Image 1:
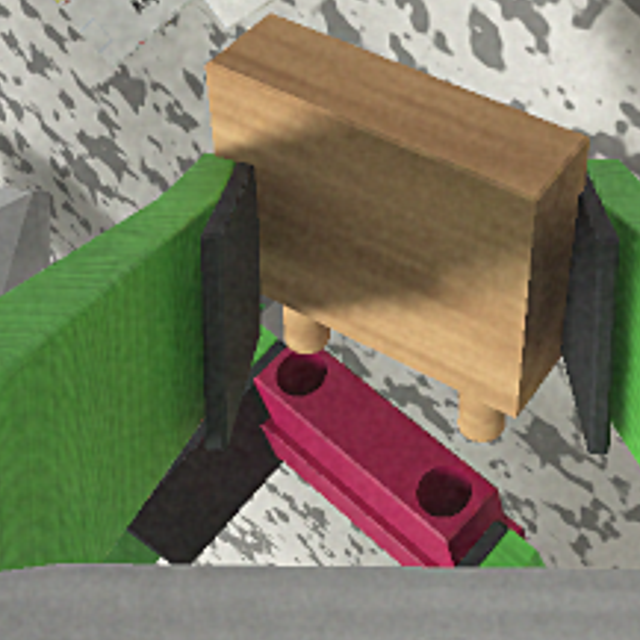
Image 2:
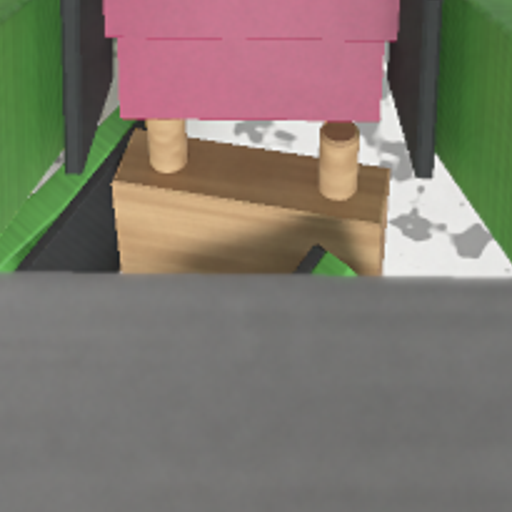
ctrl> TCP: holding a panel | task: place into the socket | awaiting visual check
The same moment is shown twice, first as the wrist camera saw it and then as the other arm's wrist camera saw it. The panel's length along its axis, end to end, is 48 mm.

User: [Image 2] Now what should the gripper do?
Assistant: Tilt the panel's back end 15° nearer to the camera, pivoting on its leading end. Roll it 12° clockwise, as seen from its back end. Move the panel 5.6 mm nearer to the camera. Then push it straight in.
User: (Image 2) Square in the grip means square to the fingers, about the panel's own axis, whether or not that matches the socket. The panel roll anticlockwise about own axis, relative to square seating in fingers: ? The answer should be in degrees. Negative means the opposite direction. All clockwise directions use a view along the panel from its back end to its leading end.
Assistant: -32
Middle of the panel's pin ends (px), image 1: [392, 381]
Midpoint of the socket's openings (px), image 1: [370, 430]
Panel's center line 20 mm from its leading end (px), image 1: [392, 274]
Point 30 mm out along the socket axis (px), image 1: [325, 312]
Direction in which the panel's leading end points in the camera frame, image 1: [-0.02, 0.76, 0.65]
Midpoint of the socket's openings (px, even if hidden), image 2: [250, 104]
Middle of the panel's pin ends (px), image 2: [251, 116]
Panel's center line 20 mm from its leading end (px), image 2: [252, 206]
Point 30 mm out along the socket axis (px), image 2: [248, 276]
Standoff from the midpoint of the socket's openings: 5.2 mm
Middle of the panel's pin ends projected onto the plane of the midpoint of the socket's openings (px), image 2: [251, 86]
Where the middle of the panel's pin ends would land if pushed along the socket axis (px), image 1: [398, 400]
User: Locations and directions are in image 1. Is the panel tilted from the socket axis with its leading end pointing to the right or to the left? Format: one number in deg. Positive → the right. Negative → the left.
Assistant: -12
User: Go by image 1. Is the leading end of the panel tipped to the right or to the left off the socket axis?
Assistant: Left
